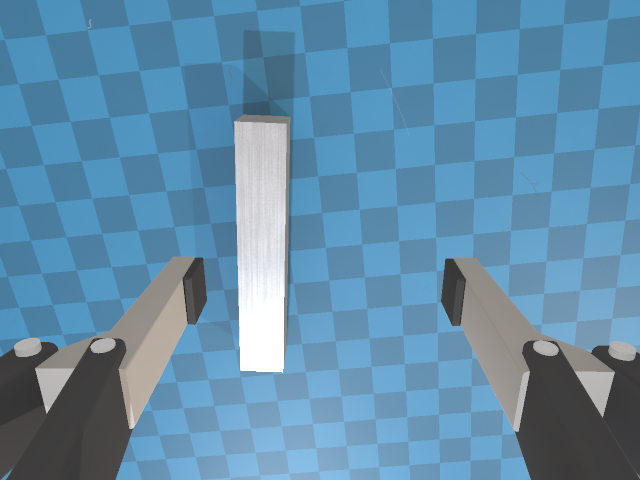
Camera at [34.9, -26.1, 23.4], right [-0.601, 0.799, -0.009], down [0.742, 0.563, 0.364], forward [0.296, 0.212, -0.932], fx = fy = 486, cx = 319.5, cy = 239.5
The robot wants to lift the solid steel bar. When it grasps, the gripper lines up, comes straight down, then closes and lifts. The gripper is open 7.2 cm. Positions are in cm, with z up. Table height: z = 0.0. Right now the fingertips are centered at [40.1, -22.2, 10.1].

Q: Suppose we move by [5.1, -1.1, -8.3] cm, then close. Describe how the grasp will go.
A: It's held firmly, and lifts cleanly.

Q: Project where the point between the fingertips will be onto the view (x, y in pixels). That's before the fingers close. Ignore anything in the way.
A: [242, 266]

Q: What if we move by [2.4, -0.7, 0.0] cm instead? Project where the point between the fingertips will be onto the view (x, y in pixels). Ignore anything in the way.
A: [259, 322]

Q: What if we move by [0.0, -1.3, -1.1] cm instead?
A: [291, 243]
